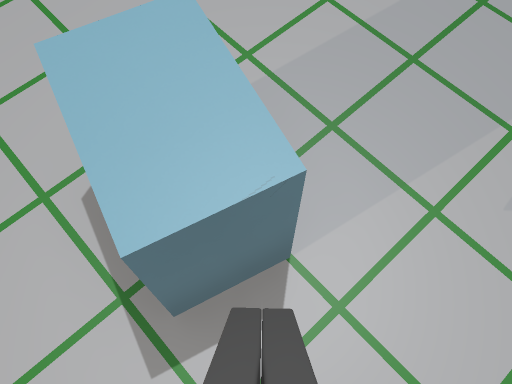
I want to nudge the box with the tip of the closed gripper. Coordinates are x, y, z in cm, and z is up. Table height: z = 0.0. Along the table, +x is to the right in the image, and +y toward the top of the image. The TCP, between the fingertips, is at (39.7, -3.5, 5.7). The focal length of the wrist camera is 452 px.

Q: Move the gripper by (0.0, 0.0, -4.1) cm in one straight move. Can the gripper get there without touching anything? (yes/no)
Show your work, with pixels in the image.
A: Path of the gripper's tip: (261, 339) to (261, 358)
Height above the table: 5.7 cm to 1.6 cm
Nothing is in the way.
Answer: yes
